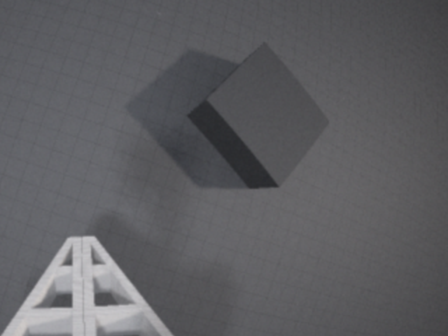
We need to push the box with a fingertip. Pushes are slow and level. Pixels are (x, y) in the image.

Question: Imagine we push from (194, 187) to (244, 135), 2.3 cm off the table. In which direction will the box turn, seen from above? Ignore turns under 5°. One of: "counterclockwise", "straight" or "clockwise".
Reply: straight
